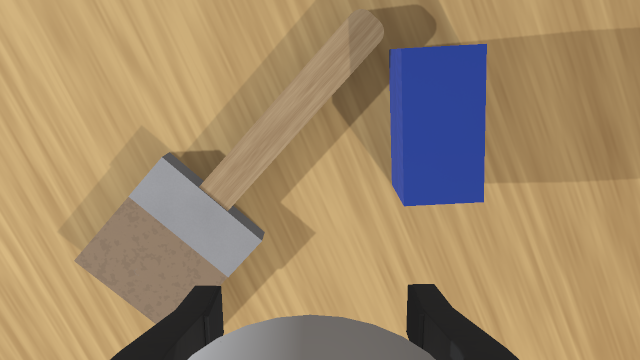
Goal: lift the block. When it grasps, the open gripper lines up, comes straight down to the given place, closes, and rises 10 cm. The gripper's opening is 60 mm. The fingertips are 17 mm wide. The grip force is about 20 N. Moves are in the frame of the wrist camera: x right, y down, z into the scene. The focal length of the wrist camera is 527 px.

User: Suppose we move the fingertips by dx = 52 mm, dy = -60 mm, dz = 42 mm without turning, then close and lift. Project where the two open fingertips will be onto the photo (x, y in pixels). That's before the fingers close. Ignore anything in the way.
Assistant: [369, 135] and [517, 134]

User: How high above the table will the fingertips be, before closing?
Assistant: 45 mm

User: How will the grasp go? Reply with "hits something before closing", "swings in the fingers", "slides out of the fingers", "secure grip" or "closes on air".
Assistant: closes on air

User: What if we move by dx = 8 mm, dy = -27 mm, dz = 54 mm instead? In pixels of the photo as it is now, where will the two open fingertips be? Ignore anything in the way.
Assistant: [264, 216] and [404, 215]

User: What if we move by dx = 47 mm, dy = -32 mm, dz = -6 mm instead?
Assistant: [369, 211] and [560, 210]

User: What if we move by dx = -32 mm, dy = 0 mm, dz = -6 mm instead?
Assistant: [118, 314] and [309, 312]

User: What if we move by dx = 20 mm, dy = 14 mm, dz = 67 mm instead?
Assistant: [295, 303] and [427, 302]

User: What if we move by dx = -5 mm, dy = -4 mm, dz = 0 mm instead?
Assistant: [207, 296] and [391, 295]

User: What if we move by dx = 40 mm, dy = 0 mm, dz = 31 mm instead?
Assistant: [342, 289] and [498, 288]
